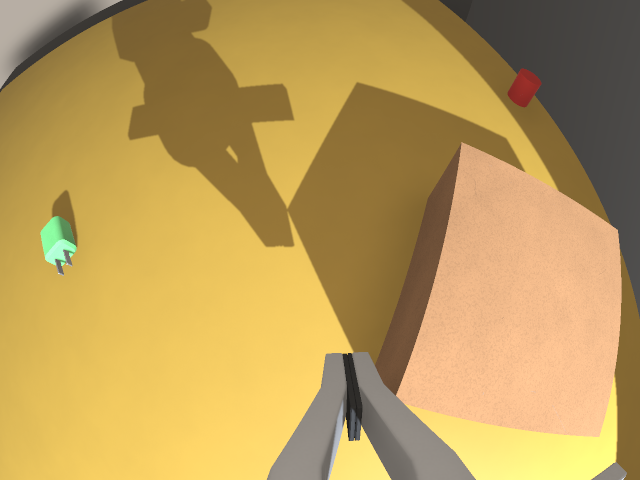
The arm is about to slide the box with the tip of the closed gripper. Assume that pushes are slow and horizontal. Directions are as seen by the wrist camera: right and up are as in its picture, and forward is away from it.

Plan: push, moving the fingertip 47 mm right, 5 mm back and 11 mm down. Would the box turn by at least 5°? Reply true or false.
true

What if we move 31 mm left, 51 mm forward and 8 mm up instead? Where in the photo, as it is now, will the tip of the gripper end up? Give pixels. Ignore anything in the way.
[286, 318]

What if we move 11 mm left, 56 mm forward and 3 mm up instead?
[320, 324]
